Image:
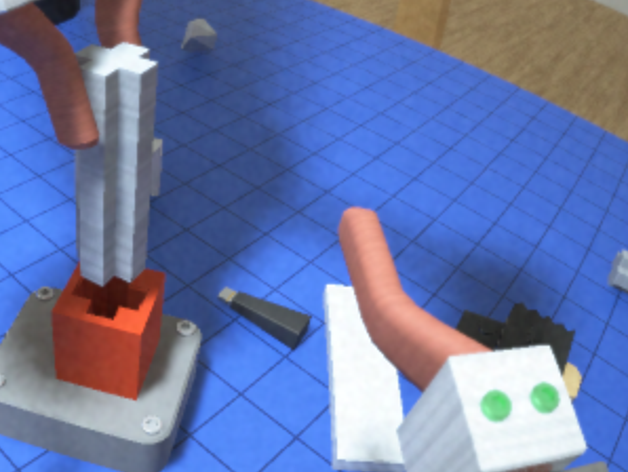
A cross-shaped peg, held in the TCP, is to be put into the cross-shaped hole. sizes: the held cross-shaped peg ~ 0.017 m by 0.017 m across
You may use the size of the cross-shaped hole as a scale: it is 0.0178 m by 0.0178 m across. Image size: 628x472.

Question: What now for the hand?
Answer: Twist the cross-shaped peg 16° anticlockwise, as seen from its top. Then slide it straight in.
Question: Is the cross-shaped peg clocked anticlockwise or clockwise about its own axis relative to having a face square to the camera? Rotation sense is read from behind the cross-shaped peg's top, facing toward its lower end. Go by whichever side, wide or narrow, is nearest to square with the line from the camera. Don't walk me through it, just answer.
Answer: Clockwise
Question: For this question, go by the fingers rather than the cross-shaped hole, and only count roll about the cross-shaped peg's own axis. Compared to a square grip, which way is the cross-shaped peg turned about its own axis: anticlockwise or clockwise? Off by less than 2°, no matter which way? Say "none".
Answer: none
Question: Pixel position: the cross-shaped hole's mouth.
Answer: [110, 291]
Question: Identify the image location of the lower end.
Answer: [110, 262]
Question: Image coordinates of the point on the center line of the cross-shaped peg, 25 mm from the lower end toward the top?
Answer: [112, 183]
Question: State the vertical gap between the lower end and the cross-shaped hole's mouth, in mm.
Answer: 10.5
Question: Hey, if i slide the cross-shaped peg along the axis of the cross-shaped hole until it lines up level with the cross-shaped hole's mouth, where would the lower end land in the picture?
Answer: [110, 291]
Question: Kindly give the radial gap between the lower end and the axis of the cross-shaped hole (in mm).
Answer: 0.1
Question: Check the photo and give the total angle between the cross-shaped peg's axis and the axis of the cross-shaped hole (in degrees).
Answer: 0
